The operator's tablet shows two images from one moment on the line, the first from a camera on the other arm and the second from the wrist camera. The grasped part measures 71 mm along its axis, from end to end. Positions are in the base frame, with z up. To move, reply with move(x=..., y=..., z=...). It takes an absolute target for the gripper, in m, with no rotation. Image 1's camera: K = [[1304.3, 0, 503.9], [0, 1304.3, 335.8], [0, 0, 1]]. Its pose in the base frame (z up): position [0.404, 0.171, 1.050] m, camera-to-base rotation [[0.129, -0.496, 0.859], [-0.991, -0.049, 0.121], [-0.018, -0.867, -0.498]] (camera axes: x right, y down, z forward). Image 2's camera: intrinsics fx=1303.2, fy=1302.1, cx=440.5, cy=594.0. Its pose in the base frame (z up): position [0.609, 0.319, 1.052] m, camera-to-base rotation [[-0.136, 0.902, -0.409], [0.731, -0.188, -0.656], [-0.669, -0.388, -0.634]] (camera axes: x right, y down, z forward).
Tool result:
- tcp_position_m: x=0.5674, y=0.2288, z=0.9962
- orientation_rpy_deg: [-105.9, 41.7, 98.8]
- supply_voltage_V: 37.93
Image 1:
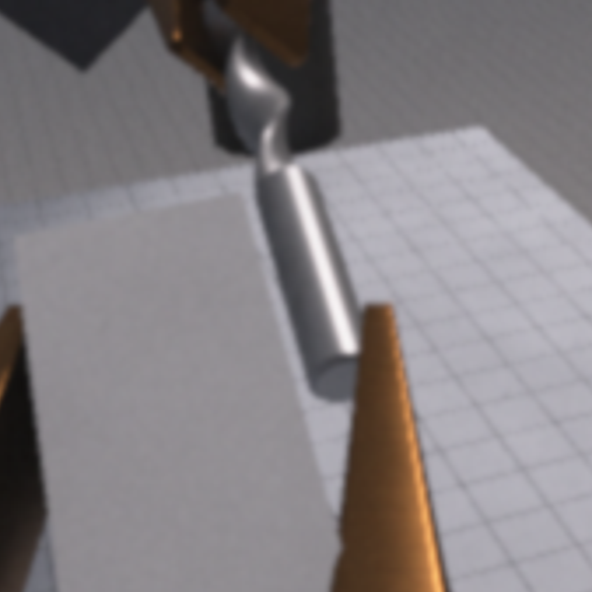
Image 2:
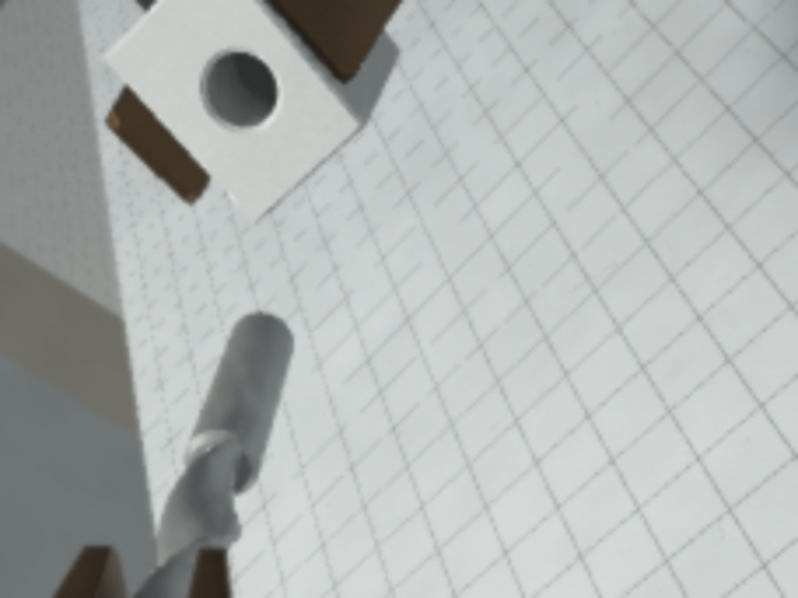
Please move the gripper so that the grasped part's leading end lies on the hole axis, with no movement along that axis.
move(x=0.5520, y=0.2424, z=1.0158)
